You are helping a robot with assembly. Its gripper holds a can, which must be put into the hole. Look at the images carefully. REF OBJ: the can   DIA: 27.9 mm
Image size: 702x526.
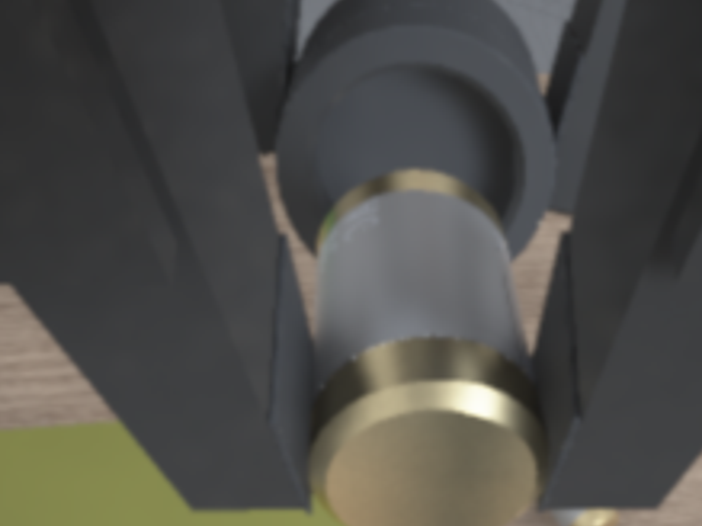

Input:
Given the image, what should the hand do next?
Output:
Swing the can's rear end 3 deg left and 3 deg to the near side, pivoting on its leading end. Then push it straight in.
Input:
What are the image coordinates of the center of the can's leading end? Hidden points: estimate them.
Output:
(411, 253)
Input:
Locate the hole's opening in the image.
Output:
(415, 180)
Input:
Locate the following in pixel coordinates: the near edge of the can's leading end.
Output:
(412, 177)
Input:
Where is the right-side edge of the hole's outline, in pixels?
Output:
(517, 182)
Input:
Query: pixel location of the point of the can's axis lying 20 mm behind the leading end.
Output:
(418, 338)
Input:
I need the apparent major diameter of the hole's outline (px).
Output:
205
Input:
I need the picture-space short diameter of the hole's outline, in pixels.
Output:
199
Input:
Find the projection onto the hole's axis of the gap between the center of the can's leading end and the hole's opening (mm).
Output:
24.3
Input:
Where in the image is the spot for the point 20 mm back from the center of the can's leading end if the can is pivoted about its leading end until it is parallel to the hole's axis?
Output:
(409, 331)
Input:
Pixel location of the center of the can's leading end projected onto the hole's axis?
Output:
(414, 256)
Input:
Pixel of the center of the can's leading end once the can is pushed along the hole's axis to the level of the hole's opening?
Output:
(412, 177)
